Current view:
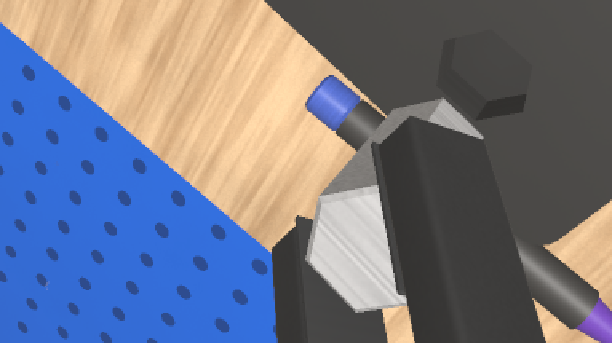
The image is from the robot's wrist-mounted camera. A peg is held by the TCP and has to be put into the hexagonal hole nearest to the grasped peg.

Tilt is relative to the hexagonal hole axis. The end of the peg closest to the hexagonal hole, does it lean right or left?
It leans left.

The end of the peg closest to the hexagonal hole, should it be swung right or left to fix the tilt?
It should be swung right.

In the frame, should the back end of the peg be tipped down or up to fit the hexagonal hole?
down

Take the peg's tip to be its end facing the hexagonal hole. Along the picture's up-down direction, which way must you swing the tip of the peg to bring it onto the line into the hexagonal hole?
Upward

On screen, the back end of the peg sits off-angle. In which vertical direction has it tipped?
Up
